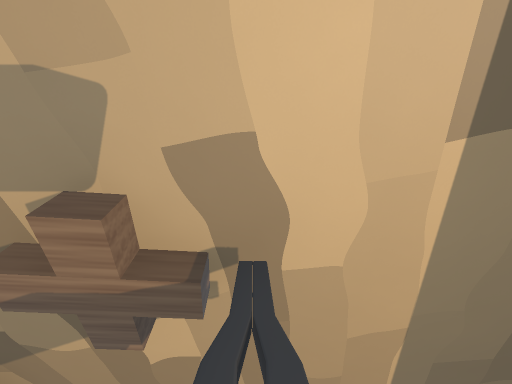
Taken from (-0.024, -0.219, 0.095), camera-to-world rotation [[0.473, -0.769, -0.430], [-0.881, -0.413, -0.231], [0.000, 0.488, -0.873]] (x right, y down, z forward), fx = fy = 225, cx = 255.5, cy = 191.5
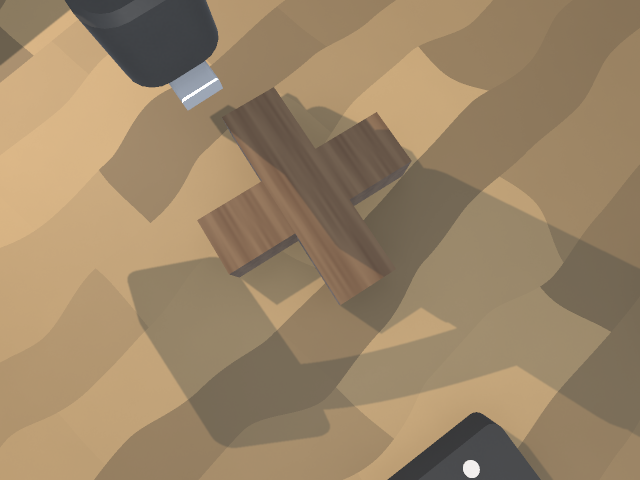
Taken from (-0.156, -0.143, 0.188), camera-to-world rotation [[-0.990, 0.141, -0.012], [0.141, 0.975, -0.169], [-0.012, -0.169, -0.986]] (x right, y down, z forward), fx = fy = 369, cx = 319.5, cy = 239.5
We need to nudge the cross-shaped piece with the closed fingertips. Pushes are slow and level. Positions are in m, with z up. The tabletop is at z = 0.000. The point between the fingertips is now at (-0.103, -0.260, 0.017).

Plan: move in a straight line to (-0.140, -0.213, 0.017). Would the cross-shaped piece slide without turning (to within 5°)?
Yes.
